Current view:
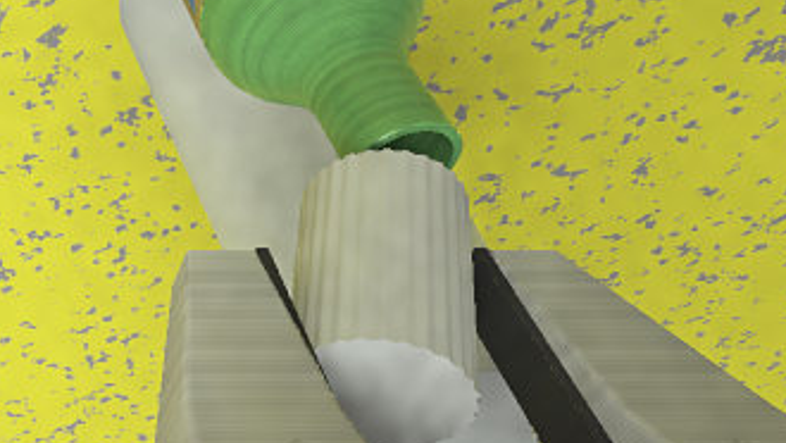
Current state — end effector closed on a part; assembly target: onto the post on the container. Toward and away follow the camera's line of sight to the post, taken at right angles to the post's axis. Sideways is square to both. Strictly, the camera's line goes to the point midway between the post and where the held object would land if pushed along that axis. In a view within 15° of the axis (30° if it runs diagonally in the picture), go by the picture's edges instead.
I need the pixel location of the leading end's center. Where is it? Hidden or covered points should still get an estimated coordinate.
[381, 206]

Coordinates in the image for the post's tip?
[407, 162]

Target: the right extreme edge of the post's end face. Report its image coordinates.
[461, 137]

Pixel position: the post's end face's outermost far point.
[423, 190]

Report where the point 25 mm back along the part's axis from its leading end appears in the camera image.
[377, 367]

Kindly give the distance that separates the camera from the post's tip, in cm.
13.7 cm

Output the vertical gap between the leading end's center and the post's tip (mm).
3 mm

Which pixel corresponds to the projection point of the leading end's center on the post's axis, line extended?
[420, 183]

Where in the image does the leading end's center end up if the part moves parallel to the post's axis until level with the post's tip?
[370, 185]

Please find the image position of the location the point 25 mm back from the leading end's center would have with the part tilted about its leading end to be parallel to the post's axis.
[484, 381]

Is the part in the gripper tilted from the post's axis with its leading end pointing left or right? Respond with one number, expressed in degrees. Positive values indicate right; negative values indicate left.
17.4

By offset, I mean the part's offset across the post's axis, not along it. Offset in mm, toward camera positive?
-1 mm

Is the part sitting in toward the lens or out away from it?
out

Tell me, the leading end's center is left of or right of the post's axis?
Left

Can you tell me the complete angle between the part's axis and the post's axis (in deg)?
22.9°
